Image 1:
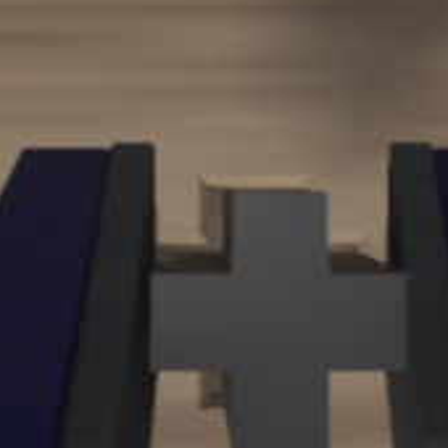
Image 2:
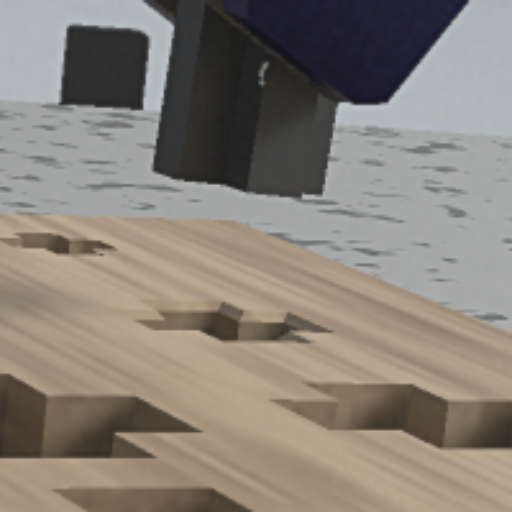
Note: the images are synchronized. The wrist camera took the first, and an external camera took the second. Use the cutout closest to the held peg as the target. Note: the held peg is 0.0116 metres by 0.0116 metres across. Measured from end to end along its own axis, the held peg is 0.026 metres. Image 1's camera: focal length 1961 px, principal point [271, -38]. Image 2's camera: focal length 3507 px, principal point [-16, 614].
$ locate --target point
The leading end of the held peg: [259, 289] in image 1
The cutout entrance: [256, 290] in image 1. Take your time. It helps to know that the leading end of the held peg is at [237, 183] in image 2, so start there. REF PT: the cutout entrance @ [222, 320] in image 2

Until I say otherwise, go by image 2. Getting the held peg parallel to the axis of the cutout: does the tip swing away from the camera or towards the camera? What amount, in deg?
away, 3°

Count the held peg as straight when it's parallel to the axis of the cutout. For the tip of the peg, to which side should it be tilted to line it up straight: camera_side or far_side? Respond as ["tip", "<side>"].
["tip", "far_side"]

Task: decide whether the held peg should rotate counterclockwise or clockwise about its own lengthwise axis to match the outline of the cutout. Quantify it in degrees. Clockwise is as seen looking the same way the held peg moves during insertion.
counterclockwise, 1°

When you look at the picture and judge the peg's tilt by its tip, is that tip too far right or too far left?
The tip is too far left.

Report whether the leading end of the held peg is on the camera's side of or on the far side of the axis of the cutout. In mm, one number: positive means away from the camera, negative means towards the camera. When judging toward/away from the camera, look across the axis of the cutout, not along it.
+0.1
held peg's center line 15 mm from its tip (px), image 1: [270, 306]
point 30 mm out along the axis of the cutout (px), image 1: [262, 285]
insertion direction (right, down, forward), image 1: [-0.02, 0.17, 0.98]
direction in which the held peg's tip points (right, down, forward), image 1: [-0.04, 0.11, 0.99]
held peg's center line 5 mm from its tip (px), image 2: [248, 114]
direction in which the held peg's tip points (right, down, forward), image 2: [-0.14, 0.97, 0.22]
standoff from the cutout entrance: 10.0 mm
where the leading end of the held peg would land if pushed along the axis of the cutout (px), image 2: [221, 320]
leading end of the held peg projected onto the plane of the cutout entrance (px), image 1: [257, 290]

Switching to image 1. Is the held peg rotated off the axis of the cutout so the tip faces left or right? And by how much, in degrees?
left, 1°

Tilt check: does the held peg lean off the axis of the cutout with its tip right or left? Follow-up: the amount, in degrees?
left, 1°
